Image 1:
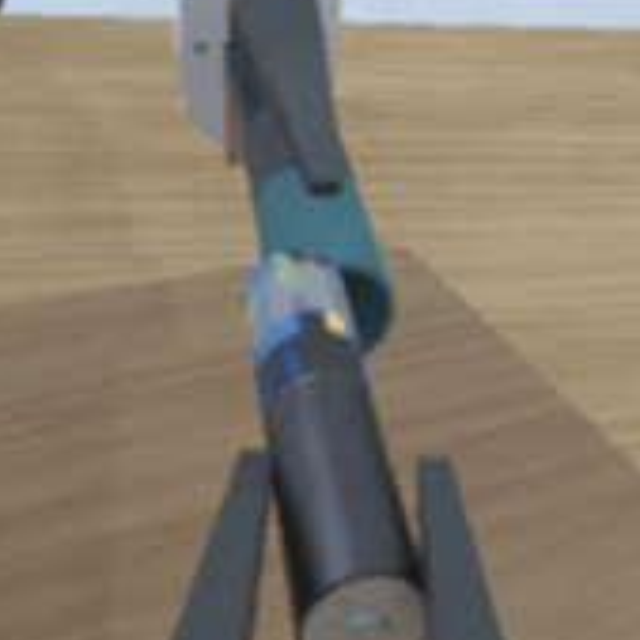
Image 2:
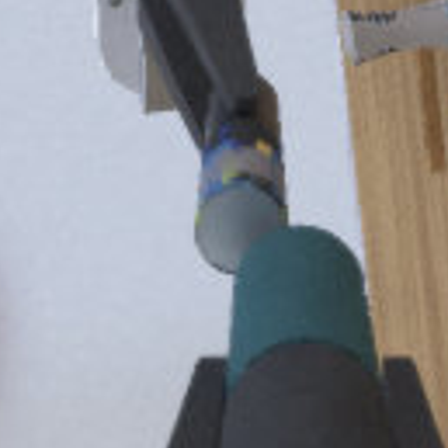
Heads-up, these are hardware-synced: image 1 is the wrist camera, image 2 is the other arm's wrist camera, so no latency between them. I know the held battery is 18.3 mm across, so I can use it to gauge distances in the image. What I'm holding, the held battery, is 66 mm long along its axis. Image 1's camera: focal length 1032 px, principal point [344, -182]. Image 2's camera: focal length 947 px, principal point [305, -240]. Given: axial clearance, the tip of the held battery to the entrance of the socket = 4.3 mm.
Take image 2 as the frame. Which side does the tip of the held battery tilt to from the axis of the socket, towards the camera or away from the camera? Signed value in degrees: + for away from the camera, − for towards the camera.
0
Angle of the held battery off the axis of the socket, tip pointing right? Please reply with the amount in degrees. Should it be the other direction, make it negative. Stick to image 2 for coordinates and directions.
1
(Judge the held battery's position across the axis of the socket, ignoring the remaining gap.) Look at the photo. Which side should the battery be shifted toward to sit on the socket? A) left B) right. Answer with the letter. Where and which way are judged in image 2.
B
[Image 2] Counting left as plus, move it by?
-11.0 mm
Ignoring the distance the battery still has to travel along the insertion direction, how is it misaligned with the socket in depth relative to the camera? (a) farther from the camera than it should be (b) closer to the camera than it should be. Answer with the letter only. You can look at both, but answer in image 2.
b
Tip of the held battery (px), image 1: [292, 291]
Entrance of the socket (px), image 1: [335, 317]
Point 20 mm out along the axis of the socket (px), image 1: [356, 398]
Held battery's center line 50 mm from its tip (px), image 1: [343, 526]
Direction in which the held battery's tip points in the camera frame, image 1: [-0.19, -0.23, 0.95]
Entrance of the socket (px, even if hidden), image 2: [299, 289]
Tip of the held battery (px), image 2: [241, 229]
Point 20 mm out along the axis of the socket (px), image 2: [296, 236]
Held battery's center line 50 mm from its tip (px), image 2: [243, 128]
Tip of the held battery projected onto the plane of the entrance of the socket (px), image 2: [240, 240]
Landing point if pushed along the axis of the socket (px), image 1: [289, 275]
